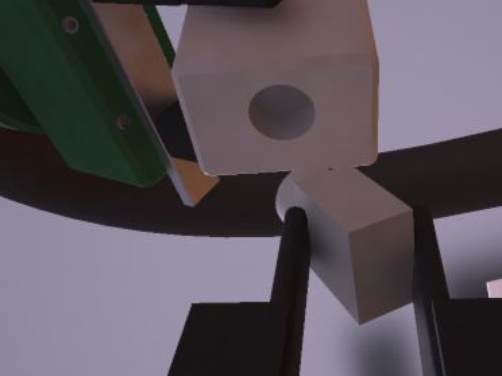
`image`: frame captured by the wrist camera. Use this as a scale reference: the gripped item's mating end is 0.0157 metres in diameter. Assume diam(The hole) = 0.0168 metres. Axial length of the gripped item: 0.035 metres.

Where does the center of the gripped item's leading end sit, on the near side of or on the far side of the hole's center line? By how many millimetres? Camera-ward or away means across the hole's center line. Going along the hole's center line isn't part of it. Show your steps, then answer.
Tip at (307, 196), hole at (282, 113)
Gap along the axis ≈ 27.1 mm
Pushed straight in, it lands at (304, 122)
Its miss has a component of 8.8 px to the far side
Scale that way ≈ 3.25 px/mm
Offset = 8.8 / 3.25 = 2.7 mm
=> Far side, 2.7 mm
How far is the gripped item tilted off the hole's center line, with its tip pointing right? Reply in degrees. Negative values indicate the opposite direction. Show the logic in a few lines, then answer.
Tip at (307, 196)
30 mm back along its center line: (372, 257)
If it were straight, that would be at (310, 306)
The difference has a component of 60.4 px right
At about 5.32 px/mm, that's 60.4 / 5.32 = 11.4 mm
Its tail end leans asin(11.4 / 30) = 22° that way, so its tip points left
=> -22
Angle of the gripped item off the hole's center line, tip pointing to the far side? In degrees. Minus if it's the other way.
+21
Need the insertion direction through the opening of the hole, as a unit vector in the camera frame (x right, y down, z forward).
[-0.07, -0.77, 0.64]
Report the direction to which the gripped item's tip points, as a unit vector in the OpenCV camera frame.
[-0.46, -0.45, 0.76]
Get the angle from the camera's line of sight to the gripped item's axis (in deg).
33°
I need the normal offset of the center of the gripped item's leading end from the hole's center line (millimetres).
6.4 mm
